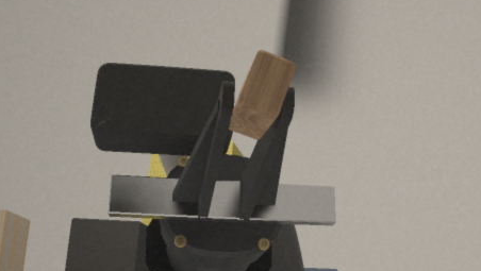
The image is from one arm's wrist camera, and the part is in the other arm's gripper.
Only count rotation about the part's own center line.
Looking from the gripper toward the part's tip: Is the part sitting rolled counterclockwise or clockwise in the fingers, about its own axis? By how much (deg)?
17° counterclockwise
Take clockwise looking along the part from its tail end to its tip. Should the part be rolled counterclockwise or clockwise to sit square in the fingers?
Clockwise
